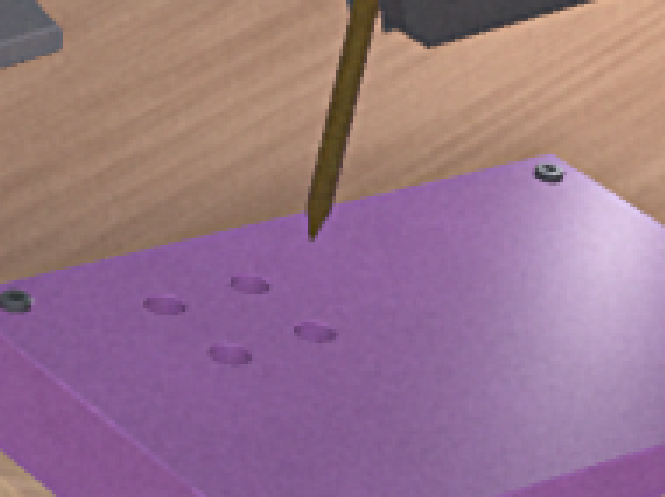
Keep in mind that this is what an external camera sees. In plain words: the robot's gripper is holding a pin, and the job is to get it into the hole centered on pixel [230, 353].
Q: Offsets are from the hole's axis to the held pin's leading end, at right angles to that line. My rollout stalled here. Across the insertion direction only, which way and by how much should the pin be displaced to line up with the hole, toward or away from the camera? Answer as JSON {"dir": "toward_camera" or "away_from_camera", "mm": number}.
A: {"dir": "away_from_camera", "mm": 8.4}

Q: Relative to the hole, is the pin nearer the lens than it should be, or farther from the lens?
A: Nearer

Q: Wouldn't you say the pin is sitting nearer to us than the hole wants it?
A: Yes

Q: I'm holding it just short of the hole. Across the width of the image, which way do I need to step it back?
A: To the left.

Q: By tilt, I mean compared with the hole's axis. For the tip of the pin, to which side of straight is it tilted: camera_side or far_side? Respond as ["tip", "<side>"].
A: ["tip", "far_side"]

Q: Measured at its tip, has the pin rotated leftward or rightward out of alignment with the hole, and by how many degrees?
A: Leftward, 3.2°

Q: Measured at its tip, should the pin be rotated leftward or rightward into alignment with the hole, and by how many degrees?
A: Rightward, 3.2°

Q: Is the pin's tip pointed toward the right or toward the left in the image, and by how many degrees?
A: Toward the left, 3.2°
